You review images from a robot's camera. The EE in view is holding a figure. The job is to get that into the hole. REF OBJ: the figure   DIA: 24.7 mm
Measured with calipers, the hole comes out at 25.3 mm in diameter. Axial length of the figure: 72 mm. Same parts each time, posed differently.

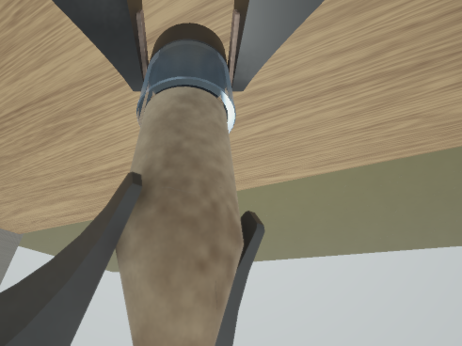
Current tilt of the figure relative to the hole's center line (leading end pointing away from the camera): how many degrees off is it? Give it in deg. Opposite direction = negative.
0

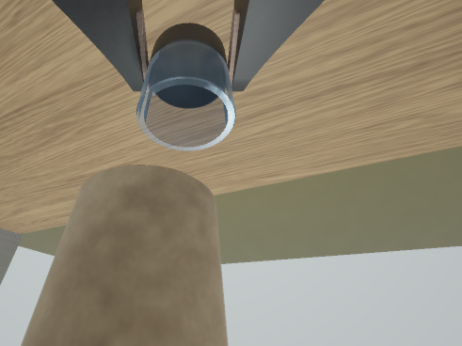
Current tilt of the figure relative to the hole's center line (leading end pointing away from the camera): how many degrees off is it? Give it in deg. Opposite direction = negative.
1

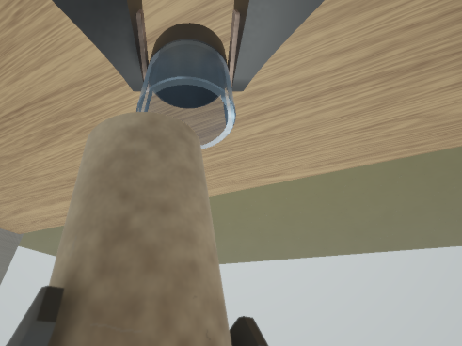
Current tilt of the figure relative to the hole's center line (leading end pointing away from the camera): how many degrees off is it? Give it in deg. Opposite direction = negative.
-2

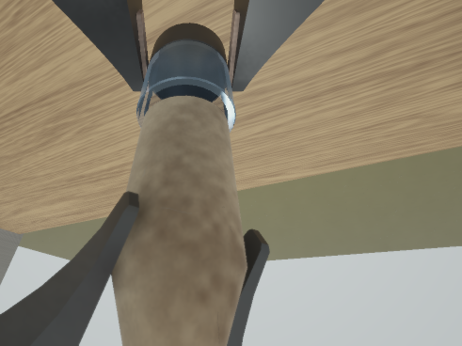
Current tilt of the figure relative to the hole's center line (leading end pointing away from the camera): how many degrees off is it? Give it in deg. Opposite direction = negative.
0

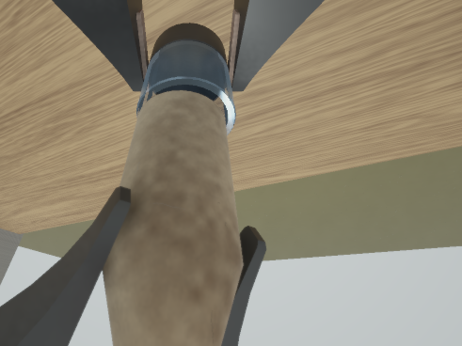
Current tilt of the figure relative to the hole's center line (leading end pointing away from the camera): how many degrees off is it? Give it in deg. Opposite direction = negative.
0

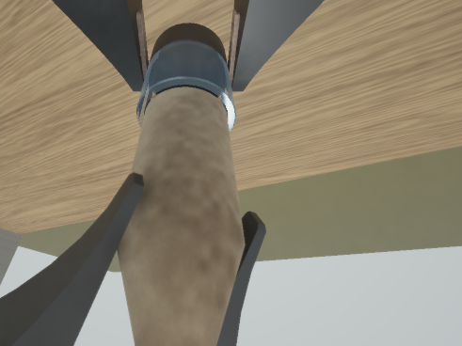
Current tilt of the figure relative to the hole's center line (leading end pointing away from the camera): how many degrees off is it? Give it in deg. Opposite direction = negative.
0

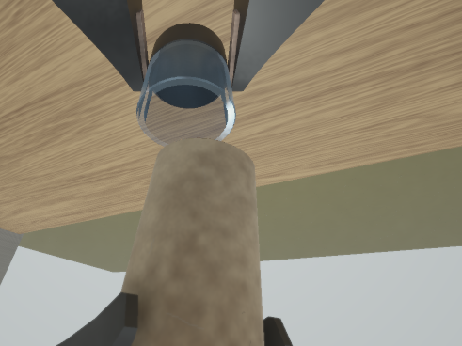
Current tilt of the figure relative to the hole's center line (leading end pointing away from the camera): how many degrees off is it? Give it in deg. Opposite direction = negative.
-5

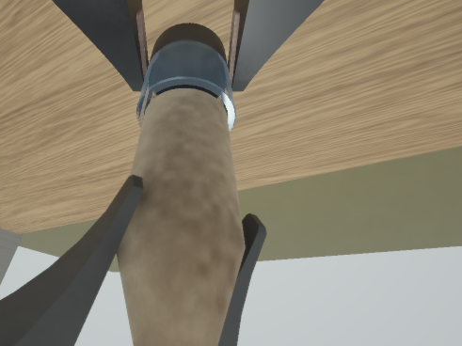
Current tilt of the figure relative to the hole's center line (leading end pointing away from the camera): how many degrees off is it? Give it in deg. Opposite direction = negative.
0
